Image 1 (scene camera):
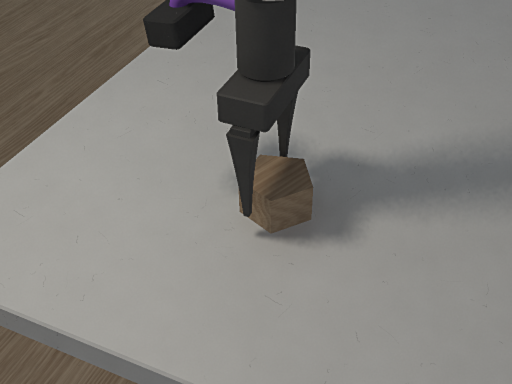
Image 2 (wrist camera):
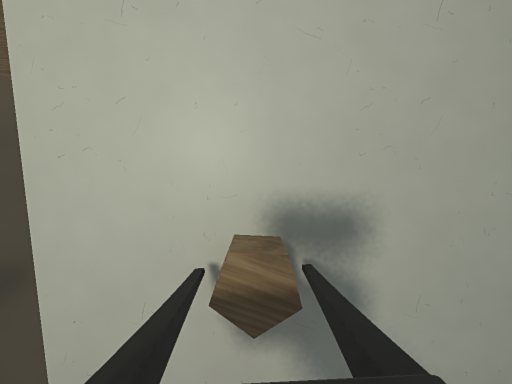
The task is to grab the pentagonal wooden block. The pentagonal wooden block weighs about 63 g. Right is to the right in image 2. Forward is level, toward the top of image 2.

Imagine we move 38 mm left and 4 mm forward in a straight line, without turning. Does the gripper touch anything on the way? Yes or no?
Yes
